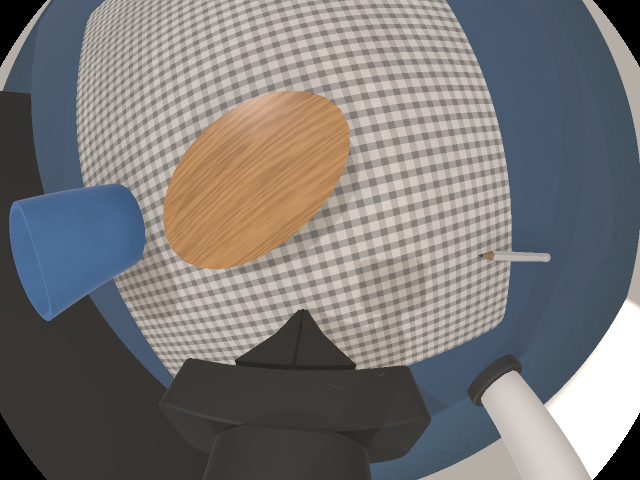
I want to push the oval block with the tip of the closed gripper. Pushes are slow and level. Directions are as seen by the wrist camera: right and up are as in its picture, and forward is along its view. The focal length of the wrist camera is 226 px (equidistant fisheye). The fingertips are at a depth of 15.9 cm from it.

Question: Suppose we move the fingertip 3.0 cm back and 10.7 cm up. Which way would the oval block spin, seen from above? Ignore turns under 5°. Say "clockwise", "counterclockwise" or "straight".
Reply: counterclockwise
